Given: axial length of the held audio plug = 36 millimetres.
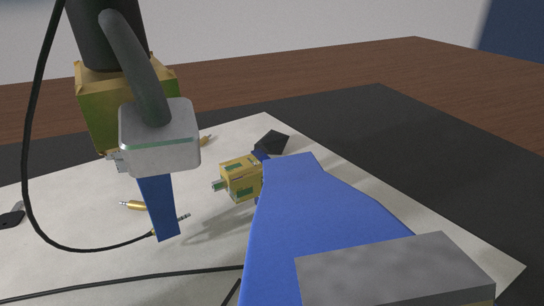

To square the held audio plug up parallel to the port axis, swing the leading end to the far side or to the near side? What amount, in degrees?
Hard to tell from this view: probably between 16 degrees to the near side and 13 degrees to the far side. A closer look or another angle would help.
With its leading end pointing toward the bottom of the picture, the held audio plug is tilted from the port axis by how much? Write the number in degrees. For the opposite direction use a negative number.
-6
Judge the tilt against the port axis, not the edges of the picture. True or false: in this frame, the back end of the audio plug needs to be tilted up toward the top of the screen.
True
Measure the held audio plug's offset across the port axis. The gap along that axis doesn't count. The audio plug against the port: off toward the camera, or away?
away
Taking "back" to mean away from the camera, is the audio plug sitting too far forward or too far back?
too far back
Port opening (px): [212, 187]
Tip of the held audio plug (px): [190, 214]
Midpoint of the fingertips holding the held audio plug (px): [166, 228]
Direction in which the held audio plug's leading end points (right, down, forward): [0.85, -0.39, 0.35]
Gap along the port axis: 24.6 mm
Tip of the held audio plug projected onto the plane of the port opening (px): [215, 204]
